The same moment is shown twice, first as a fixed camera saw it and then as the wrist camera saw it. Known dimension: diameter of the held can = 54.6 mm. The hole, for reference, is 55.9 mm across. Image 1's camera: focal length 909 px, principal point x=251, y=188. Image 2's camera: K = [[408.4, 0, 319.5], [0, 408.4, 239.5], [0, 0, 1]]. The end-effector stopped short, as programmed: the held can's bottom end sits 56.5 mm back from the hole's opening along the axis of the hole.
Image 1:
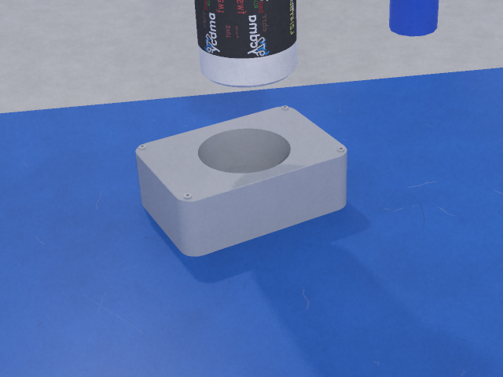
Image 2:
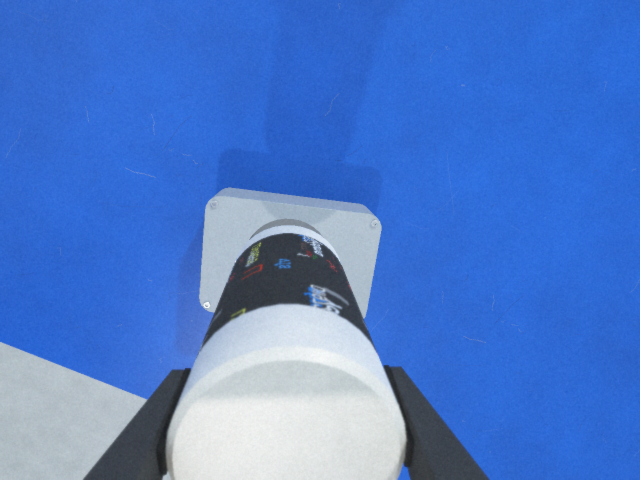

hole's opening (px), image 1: x=244, y=149
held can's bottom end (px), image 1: x=248, y=68
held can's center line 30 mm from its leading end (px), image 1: x=246, y=17
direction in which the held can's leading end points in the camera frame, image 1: [0.04, 0.85, 0.52]
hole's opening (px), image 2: x=287, y=261
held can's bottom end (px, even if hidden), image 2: x=288, y=277
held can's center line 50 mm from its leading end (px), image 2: x=288, y=322
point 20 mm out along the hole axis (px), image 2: x=287, y=271
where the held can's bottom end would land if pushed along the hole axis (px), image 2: x=288, y=246
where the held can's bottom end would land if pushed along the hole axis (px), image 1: x=252, y=156
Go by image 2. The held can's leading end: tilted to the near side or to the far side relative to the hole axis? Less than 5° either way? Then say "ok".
ok
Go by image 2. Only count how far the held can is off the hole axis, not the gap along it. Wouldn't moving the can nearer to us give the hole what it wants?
No
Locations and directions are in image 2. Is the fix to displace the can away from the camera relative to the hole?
Yes
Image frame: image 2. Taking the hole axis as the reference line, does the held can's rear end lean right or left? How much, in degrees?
0°
